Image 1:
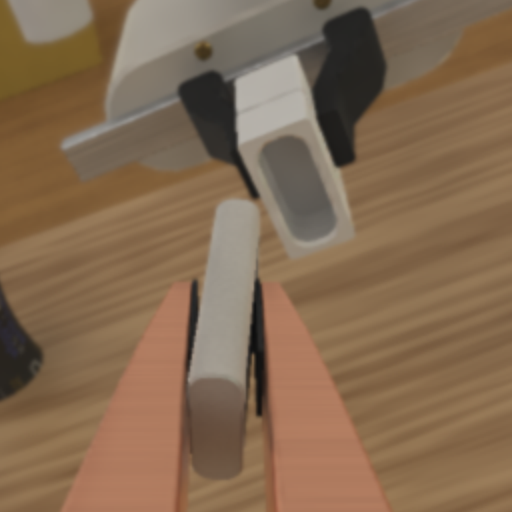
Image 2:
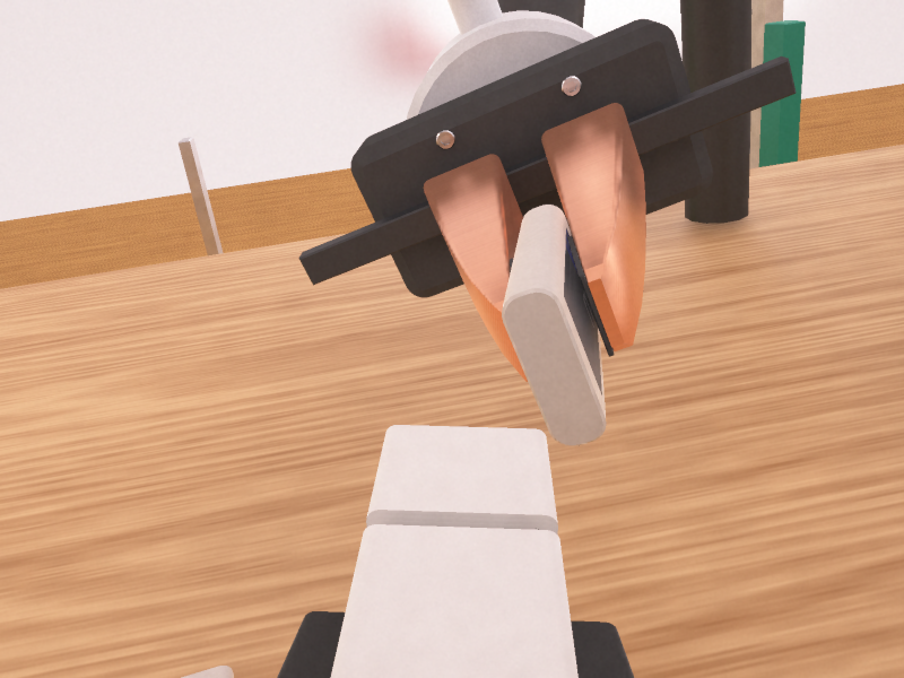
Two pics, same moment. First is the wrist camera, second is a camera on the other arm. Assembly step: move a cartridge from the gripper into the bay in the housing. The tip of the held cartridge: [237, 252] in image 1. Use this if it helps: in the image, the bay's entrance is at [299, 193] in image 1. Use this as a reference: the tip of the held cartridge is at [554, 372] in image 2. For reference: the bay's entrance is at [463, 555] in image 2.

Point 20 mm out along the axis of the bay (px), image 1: [307, 246]
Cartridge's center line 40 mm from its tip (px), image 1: [217, 416]
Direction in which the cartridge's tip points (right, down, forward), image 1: [0.07, -0.68, 0.73]
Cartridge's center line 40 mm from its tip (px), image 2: [560, 271]
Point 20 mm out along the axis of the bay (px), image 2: [467, 451]
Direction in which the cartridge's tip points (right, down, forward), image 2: [-0.14, 0.41, -0.90]
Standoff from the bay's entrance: 26.5 mm
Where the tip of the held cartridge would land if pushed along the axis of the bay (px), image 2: [576, 492]
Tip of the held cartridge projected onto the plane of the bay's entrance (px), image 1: [235, 180]
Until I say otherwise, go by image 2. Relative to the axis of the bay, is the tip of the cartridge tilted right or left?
Left
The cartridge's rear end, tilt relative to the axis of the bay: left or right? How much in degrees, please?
Right, 6°
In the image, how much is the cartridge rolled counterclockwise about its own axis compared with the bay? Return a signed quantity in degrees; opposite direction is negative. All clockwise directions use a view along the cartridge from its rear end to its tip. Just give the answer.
-24
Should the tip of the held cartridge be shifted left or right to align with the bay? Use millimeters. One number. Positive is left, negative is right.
12.0
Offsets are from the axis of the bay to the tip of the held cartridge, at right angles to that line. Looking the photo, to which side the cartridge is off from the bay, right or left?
Right
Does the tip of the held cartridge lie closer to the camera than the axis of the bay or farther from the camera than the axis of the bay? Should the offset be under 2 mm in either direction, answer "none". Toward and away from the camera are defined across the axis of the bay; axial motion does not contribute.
Closer
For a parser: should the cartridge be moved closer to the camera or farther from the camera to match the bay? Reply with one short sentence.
It should be moved farther from the camera.
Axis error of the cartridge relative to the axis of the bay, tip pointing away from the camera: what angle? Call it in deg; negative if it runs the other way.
-1
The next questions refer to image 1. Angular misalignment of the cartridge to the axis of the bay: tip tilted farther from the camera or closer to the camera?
Closer
